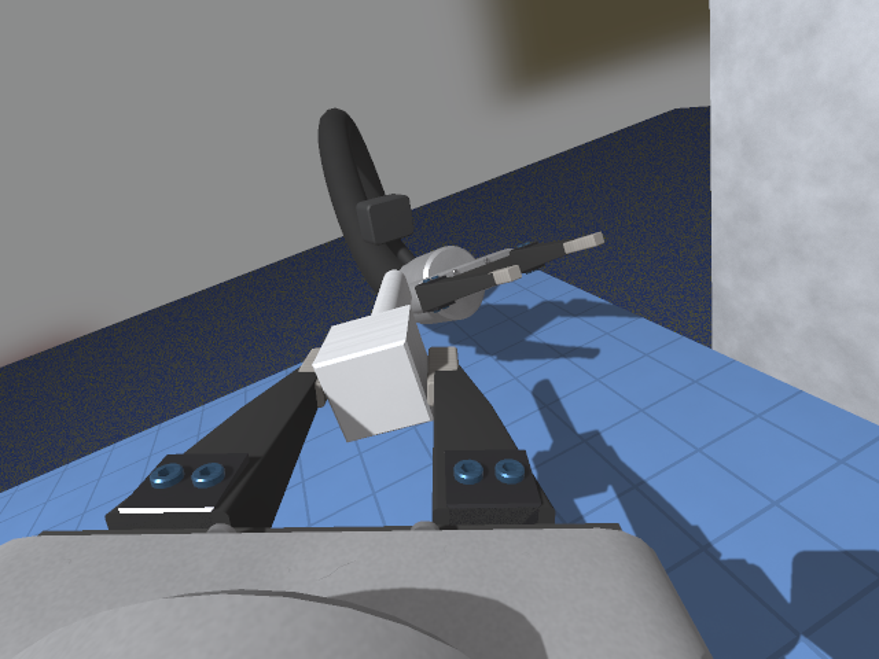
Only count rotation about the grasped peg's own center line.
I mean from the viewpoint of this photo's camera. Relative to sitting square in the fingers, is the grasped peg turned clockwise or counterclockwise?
Counterclockwise

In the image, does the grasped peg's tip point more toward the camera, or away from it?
Away

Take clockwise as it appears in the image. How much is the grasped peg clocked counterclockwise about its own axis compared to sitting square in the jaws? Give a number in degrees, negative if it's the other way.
16

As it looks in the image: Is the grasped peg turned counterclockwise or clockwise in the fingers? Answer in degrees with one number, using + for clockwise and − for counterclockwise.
-16
